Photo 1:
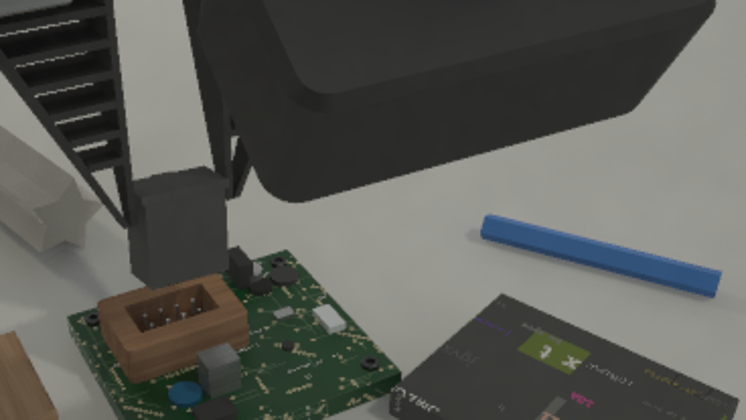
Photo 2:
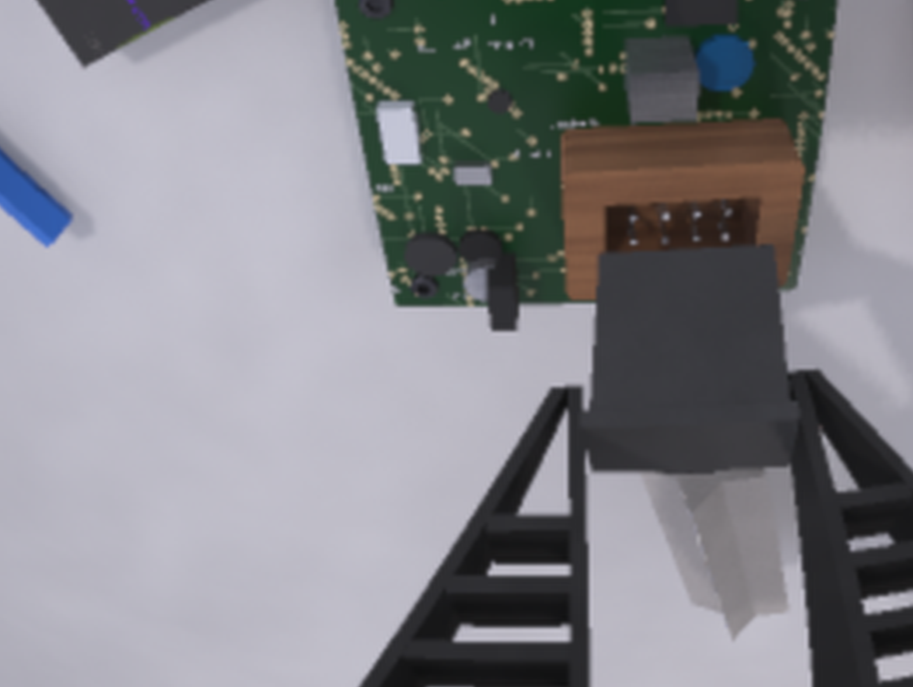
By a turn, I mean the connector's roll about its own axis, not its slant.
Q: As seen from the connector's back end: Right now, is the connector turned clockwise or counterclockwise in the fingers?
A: Counterclockwise
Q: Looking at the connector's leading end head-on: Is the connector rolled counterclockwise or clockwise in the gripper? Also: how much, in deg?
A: Clockwise, 5.8°
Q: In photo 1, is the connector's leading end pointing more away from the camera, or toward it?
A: Away
